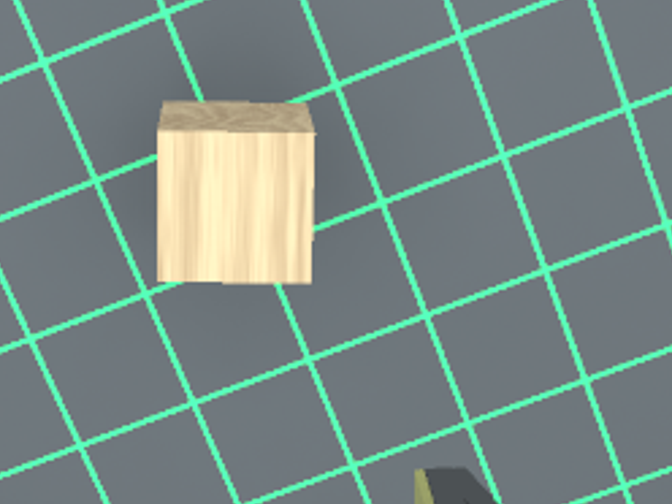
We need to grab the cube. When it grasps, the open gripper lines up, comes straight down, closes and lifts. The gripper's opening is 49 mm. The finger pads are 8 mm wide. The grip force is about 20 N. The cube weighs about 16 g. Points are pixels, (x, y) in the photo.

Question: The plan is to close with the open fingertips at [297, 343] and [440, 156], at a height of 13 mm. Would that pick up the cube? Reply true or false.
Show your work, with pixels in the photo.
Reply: Way in: clear.
Between the pads: nothing. They close 5 mm to the side of it.
Answer: false
